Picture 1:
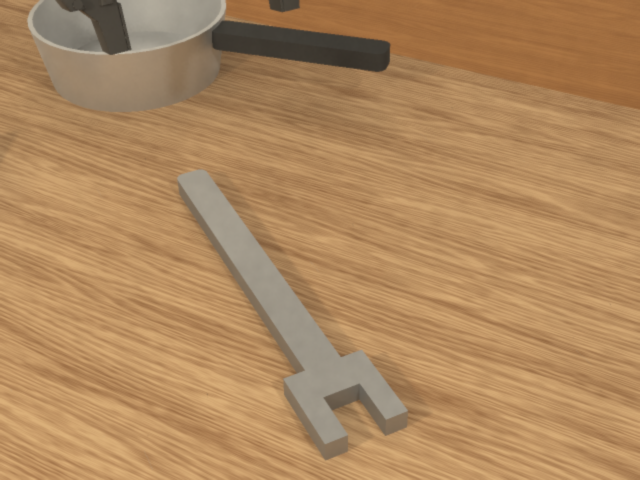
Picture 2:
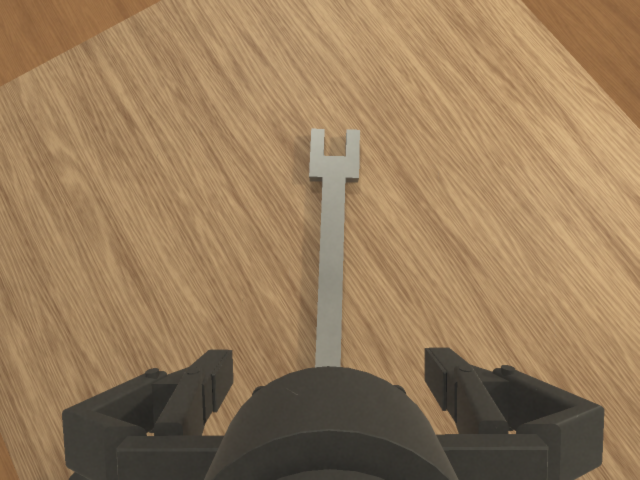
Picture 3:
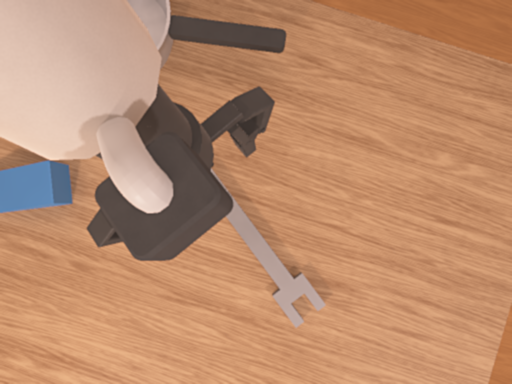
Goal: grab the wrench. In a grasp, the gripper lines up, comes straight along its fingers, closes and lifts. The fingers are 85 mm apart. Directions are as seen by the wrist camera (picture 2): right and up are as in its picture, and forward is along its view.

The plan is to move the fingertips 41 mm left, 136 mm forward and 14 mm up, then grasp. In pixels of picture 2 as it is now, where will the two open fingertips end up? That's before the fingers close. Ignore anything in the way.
(226, 289) and (326, 288)

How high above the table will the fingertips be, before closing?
6 mm

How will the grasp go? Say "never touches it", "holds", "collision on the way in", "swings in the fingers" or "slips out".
collision on the way in
